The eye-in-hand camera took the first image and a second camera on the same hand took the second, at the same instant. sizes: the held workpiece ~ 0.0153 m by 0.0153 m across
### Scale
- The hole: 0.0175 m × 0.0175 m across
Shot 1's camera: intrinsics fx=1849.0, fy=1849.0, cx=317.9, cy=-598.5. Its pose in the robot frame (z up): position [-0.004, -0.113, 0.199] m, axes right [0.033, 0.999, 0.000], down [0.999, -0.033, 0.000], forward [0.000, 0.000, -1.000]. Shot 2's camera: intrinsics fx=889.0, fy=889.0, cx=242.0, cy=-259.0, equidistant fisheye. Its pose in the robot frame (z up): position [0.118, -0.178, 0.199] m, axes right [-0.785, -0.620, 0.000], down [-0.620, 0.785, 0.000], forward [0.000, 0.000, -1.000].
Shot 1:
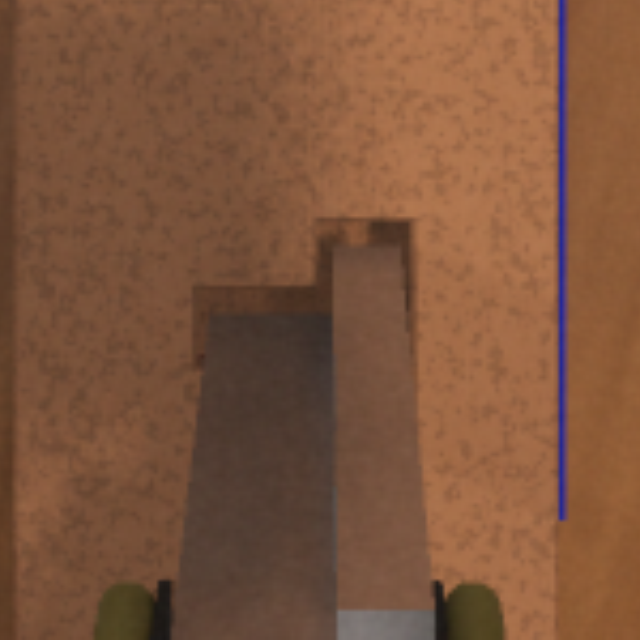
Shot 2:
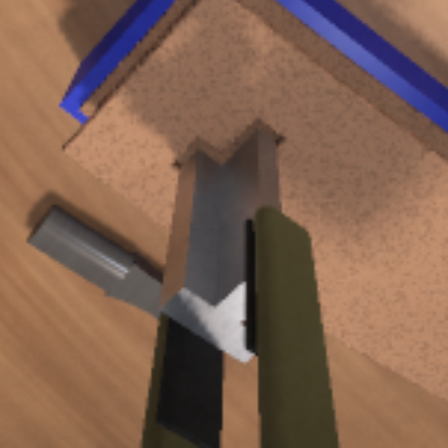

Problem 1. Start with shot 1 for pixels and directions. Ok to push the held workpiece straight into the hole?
Yes. It's lined up and straight, so guide it straight in.
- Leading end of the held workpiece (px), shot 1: (304, 340)
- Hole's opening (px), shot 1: (304, 331)
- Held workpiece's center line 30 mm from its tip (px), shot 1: (301, 578)
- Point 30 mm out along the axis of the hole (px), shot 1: (301, 563)
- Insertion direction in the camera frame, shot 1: [0.00, 0.00, 1.00]
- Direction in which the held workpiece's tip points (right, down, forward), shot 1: [0.00, 0.00, 1.00]
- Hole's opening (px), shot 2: (239, 160)
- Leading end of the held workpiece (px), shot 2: (239, 164)
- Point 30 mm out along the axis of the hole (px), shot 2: (238, 245)
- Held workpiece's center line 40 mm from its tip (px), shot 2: (238, 287)
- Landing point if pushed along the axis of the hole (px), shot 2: (239, 160)
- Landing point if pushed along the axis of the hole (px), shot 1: (304, 331)
